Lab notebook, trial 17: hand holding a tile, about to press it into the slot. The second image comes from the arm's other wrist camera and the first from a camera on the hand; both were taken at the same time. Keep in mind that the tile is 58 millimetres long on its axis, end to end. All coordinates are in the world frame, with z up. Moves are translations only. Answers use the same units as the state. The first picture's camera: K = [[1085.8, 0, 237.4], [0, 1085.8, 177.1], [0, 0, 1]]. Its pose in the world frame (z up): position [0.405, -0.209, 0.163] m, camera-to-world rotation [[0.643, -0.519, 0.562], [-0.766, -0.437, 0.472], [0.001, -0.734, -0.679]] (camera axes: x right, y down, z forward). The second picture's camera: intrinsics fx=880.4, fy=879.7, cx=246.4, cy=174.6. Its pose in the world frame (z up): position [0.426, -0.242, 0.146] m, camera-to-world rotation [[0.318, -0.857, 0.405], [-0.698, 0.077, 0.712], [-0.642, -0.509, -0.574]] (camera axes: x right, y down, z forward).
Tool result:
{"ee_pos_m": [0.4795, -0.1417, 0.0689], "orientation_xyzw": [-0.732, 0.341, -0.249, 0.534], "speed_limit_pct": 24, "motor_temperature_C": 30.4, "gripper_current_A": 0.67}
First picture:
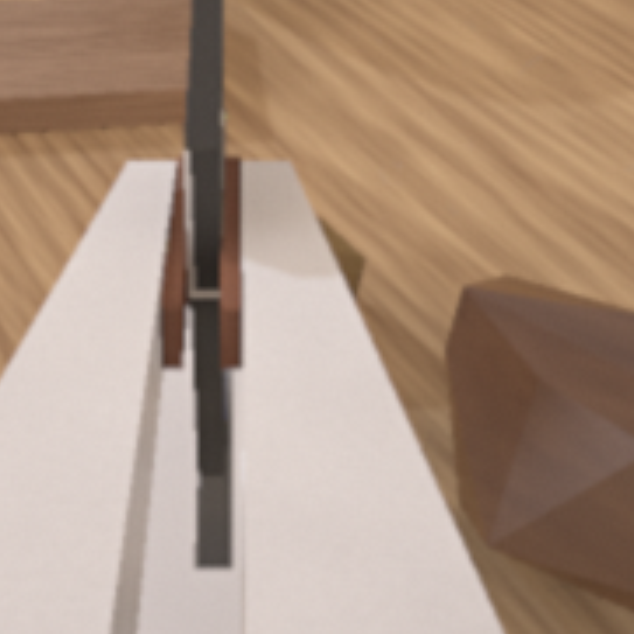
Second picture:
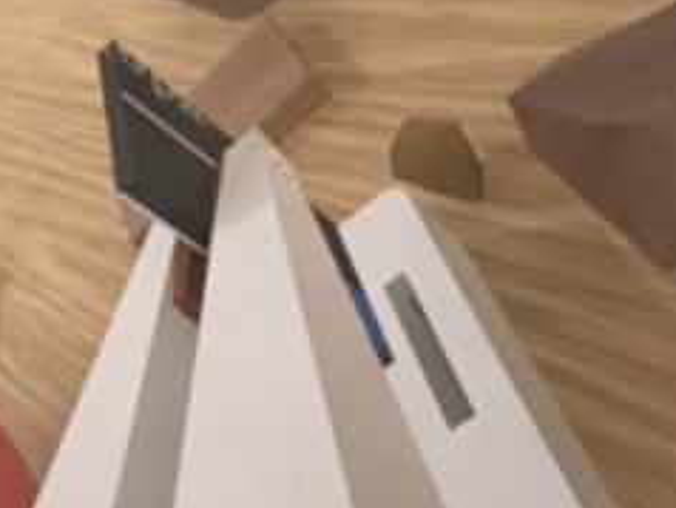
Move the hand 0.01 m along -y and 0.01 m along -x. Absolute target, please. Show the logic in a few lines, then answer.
Now at [0.4795, -0.1417, 0.0689]
Move by [-0.0100, -0.0100, 0.0000]
x: 0.4795 - 0.0100 = 0.4695
y: -0.1417 - 0.0100 = -0.1517
z: 0.0689 + 0.0000 = 0.0689
Answer: [0.4695, -0.1517, 0.0689]
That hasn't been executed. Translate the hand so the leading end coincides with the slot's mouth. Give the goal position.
[0.4795, -0.1418, 0.0458]
